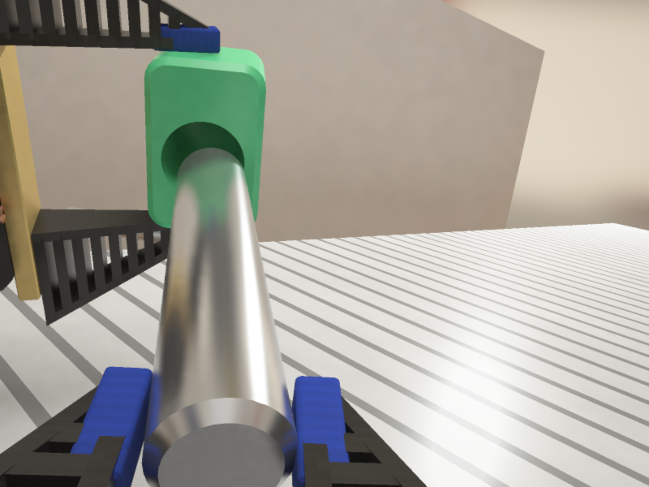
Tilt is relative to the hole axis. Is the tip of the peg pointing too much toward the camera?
No
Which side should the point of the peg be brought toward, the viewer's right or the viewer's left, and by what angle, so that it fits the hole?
The viewer's right, 4°
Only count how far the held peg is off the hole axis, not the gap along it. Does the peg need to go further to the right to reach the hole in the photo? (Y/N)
N
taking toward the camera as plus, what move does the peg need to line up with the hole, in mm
+3.1 mm
